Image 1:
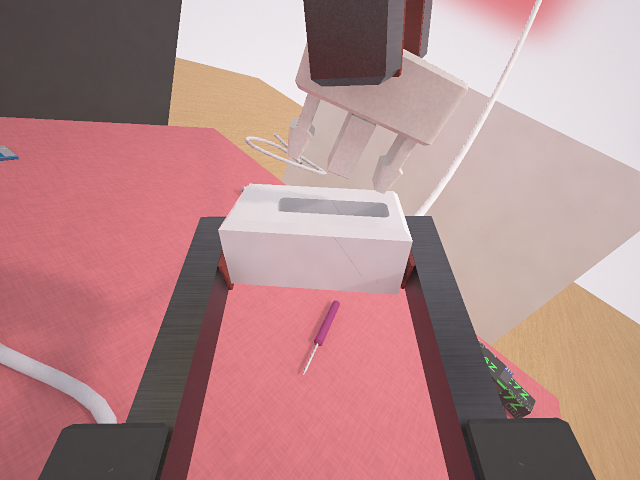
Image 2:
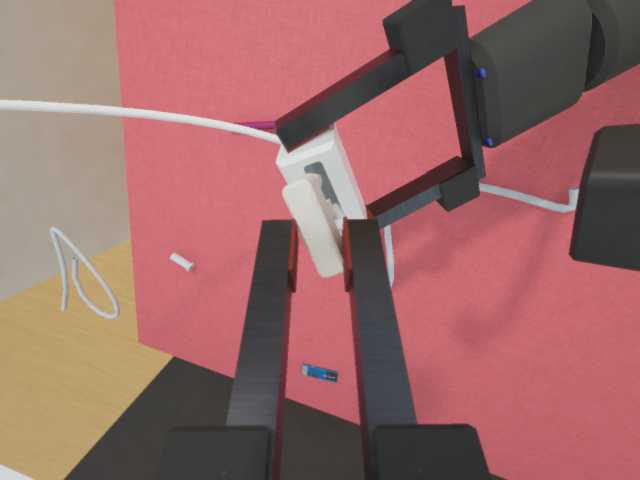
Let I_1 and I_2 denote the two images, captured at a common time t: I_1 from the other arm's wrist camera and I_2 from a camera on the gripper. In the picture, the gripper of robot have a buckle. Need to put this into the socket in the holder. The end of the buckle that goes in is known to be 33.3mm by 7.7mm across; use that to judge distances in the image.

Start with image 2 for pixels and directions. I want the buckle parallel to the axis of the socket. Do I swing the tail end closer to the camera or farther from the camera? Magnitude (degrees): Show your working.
Leading end at (324, 207)
30 mm back along its center line: (315, 230)
If it were straight, that would be at (322, 255)
The difference has a component of 20.3 px closer to the camera
At about 1.95 px/mm, that's 20.3 / 1.95 = 10.4 mm
Its tail end leans asin(10.4 / 30) = 20° that way, so its leading end points farther from the camera
Answer: Farther, 20 degrees
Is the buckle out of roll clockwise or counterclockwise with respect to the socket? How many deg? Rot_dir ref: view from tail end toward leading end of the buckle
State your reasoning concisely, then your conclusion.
Across its leading end, its midline runs from (317, 210) to (332, 204)
Matched to the socket, that would run from (317, 210) to (332, 205)
So it's rolled about 2° counterclockwise
Answer: Counterclockwise, 2 degrees
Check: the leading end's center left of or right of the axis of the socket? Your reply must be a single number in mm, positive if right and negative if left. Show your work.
Leading end at (324, 207), socket at (325, 193)
Gap along the axis ≈ 12.4 mm
Pushed straight in, it lands at (325, 192)
Its miss has a component of 0.3 px left
Scale that way ≈ 2.04 px/mm
Offset = 0.3 / 2.04 = 0.1 mm
Answer: -0.1
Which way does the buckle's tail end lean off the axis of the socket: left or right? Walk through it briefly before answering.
Leading end at (324, 207)
30 mm back along its center line: (315, 230)
If it were straight, that would be at (322, 255)
The difference has a component of 8.0 px left
At about 2.7 px/mm, that's 8.0 / 2.7 = 3.0 mm
Its tail end leans asin(3.0 / 30) = 6° that way, so its leading end points right
Answer: Left
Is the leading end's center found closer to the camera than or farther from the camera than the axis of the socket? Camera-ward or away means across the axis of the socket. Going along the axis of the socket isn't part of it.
Closer
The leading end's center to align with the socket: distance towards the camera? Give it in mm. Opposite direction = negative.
-0.7
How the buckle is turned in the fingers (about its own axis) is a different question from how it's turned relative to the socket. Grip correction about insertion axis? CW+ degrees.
+22°
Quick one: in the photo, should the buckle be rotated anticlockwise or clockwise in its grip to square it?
It should be rotated clockwise in its grip.
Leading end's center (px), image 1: (337, 169)
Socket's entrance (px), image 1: (332, 206)
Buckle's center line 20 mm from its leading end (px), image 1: (370, 100)
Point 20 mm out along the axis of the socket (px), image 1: (336, 143)
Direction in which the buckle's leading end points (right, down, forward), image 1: [-0.37, 0.70, 0.60]
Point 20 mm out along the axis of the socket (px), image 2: (324, 219)
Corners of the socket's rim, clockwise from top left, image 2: (302, 166), (321, 160), (346, 217), (329, 222)
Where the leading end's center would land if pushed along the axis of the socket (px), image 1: (335, 207)
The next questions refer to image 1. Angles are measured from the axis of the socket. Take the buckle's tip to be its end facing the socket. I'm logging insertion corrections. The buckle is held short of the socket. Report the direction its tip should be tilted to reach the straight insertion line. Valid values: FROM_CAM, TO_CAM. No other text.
TO_CAM
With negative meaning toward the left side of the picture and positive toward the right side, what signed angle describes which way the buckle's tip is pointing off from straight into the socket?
-21°
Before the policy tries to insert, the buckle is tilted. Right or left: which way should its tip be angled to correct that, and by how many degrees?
Right, 21 degrees
